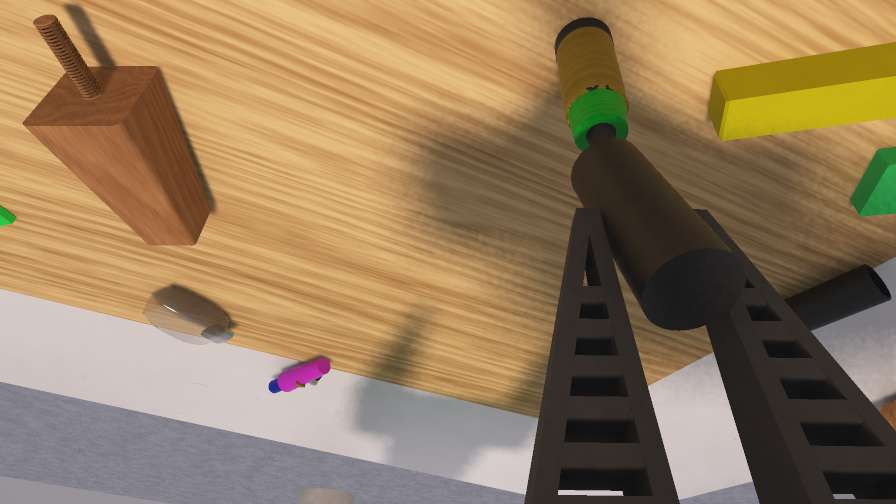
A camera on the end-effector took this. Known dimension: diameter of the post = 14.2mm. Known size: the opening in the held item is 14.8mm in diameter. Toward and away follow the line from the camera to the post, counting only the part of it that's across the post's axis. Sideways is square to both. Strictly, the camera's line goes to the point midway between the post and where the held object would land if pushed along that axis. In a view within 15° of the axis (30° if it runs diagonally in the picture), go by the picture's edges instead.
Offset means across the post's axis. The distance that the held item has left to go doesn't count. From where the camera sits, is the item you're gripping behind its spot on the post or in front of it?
Behind

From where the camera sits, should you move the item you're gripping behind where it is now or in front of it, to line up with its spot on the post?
In front

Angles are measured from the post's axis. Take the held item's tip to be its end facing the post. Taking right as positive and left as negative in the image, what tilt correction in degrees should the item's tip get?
12.1°

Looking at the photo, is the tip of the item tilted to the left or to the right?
To the left.

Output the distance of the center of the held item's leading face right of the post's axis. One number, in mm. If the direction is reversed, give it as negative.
-0.5

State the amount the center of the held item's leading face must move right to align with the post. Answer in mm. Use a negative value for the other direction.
0.5

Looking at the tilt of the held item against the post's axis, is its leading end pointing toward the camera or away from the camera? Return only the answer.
Away

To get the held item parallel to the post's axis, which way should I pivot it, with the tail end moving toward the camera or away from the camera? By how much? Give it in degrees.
Away, 15.0°

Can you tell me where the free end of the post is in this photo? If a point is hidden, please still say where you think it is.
[604, 149]

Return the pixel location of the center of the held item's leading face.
[606, 171]

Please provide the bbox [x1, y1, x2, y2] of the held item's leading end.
[570, 138, 642, 203]

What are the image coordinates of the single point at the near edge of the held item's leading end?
[597, 140]

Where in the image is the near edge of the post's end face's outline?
[602, 143]

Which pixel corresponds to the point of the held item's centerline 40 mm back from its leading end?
[678, 270]

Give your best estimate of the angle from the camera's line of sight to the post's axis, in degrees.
42.1°

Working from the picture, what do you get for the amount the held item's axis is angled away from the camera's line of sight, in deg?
31.5°

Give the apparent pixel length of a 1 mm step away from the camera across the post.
3.2

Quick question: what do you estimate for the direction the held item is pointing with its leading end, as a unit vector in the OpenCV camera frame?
[-0.05, -0.55, 0.83]

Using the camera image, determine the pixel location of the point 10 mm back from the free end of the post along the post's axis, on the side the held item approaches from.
[610, 179]

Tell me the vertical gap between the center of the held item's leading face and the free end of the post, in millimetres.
4.6 mm

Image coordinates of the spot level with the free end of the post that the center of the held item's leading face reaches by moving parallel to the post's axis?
[603, 158]

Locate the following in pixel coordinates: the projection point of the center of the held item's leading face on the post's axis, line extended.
[606, 163]
